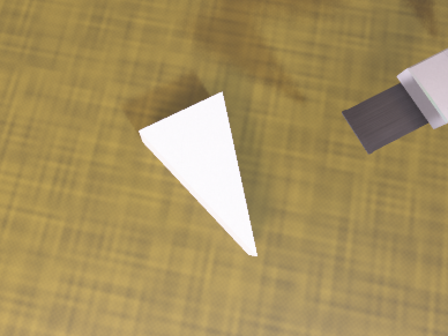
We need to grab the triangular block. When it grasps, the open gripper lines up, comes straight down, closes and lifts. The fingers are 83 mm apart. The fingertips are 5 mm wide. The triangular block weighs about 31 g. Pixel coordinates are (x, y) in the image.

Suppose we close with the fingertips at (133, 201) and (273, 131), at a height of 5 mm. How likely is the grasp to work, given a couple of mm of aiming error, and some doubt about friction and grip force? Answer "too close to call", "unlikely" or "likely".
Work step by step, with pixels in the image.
Way in: clear.
The fingers overlap it by 14 mm from their tips.
Width at the pads: 31 mm
Once gripped, the pads press on it about 15° from head-on.
Weight: about 31 g
Center of mass: (203, 161), 2 mm horizontally from the middle of where it's gripped
The pads can hold that.
Answer: likely
